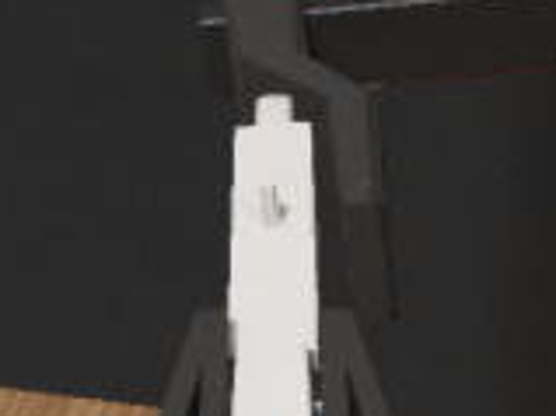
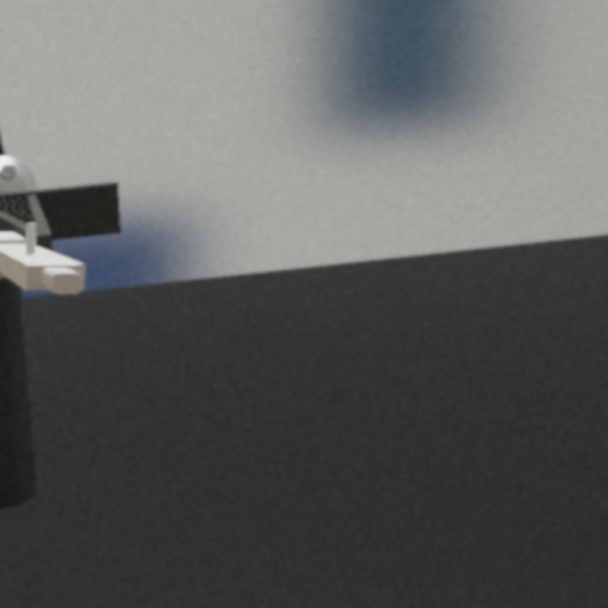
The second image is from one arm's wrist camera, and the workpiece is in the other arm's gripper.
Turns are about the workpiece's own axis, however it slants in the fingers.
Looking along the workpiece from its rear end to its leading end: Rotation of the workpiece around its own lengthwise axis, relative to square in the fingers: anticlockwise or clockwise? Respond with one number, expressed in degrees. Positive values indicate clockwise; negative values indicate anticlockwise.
-6
